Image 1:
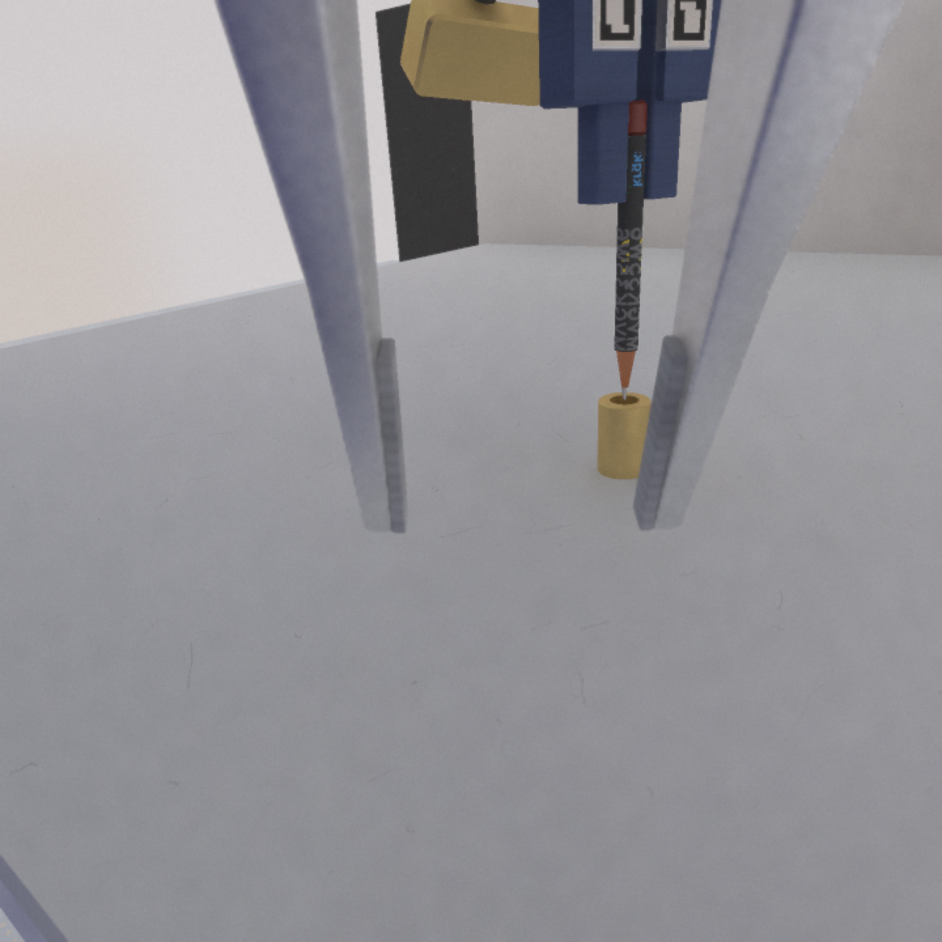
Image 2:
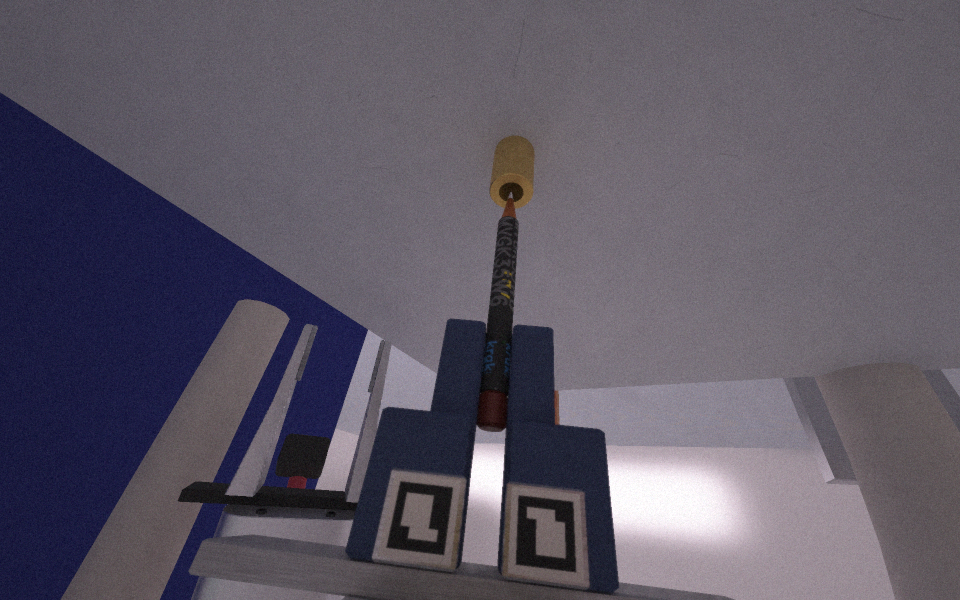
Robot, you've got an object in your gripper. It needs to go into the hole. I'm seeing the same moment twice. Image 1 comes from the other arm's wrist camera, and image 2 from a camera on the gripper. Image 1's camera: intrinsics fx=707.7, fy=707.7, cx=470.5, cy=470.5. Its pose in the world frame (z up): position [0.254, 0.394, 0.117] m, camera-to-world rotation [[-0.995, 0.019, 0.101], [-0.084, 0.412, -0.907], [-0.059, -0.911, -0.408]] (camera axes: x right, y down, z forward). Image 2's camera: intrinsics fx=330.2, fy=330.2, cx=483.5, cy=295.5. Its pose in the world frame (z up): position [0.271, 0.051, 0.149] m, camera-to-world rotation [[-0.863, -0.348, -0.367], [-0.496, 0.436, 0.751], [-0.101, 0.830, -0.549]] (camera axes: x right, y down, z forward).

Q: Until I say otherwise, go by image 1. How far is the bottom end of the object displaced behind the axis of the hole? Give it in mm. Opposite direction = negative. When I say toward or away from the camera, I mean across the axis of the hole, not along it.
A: 0.0
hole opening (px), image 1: (624, 399)
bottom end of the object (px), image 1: (624, 399)
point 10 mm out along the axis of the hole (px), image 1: (625, 374)
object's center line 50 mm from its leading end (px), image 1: (628, 263)
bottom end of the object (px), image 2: (511, 192)
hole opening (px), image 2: (511, 192)
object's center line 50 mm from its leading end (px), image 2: (503, 283)
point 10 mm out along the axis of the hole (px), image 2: (509, 208)
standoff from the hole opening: 0.2 mm
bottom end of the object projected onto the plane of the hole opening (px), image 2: (511, 192)
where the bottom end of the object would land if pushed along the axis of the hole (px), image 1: (624, 399)
